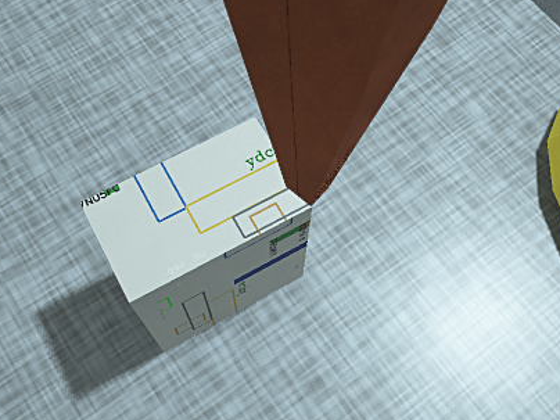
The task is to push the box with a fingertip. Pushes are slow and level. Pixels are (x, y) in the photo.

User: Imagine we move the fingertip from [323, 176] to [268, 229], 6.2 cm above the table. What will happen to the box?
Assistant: It slides, and turns clockwise by about 10° (seen from above).
